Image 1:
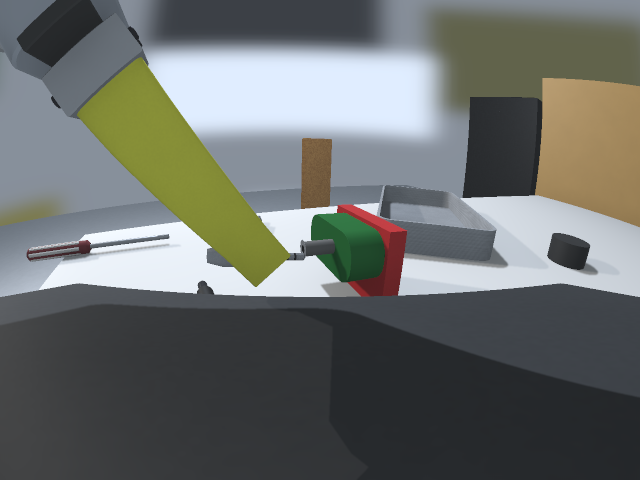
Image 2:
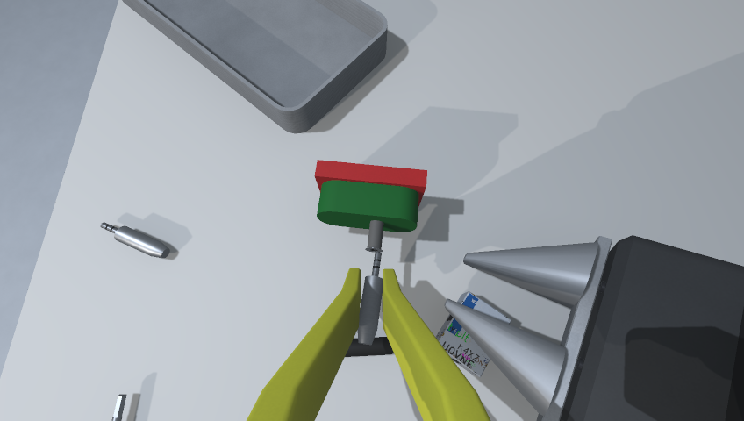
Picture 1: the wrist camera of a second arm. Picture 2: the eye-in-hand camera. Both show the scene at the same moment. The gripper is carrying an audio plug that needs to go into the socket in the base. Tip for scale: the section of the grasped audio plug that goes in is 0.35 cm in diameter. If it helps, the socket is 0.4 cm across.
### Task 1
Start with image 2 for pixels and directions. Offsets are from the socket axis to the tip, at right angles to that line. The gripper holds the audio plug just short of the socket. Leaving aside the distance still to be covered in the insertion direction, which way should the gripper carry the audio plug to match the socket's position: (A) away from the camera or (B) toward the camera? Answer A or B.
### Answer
B
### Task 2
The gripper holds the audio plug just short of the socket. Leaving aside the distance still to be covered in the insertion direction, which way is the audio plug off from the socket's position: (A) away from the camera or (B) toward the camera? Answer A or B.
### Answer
A
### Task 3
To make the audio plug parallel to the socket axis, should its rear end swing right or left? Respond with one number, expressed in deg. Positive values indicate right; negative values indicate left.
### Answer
3
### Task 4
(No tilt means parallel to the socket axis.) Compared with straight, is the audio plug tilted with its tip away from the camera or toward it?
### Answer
It's tilted with its tip away from the camera.
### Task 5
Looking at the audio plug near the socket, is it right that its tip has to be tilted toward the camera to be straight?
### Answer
Yes
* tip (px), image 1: (304, 256)
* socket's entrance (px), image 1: (303, 249)
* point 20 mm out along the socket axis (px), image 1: (261, 253)
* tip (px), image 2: (378, 252)
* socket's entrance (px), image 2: (374, 250)
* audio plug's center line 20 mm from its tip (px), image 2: (372, 290)
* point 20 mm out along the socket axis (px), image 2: (369, 289)
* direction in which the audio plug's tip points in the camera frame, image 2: [0.15, -0.89, 0.43]
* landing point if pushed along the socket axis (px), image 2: (378, 251)
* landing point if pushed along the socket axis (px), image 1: (304, 256)
